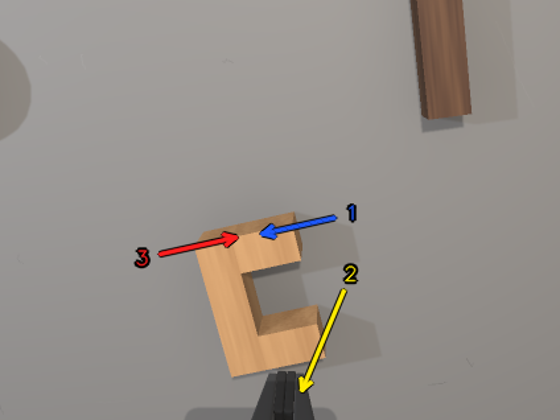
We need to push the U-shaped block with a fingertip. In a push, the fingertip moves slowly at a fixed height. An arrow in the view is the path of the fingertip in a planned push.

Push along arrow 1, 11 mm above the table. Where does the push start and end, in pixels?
From (334, 217) to (262, 233)

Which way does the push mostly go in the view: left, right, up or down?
left

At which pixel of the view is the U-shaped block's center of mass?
(255, 295)

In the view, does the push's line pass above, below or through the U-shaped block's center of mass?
Above it

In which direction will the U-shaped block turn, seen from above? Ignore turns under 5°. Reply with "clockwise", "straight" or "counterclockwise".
counterclockwise
